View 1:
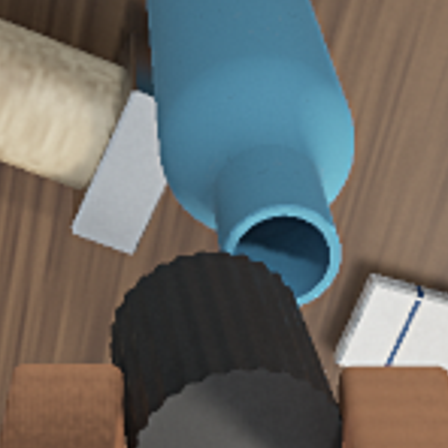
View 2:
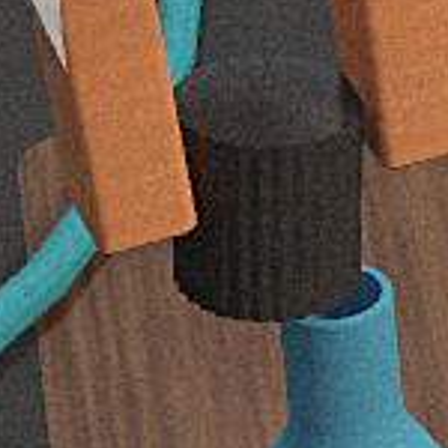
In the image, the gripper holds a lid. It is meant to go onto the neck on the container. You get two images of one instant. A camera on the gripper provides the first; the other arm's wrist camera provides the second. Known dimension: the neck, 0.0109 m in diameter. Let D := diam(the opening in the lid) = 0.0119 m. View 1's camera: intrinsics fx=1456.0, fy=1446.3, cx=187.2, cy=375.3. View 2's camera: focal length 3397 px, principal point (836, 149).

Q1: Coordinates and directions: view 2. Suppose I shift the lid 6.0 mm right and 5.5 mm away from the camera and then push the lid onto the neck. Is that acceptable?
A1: No. Tilt the lid's rear end 5° left, pivoting on its leading end. Then make that move, and guide it straight on.
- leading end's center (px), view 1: (206, 335)
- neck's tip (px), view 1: (281, 259)
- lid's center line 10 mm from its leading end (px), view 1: (223, 399)
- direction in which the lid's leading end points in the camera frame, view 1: [-0.14, -0.55, 0.82]
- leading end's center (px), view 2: (267, 271)
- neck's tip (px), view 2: (334, 292)
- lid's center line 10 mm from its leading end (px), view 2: (267, 179)
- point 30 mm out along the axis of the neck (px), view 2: (308, 18)
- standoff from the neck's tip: 6.8 mm
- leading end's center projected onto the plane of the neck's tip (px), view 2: (273, 332)
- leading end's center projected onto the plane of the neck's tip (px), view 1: (201, 296)

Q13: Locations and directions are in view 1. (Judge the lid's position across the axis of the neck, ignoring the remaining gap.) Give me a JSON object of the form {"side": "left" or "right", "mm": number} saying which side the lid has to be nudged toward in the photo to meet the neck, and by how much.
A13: {"side": "right", "mm": 7.8}

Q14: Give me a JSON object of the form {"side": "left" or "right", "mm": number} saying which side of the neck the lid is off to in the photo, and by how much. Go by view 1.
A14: {"side": "left", "mm": 7.8}
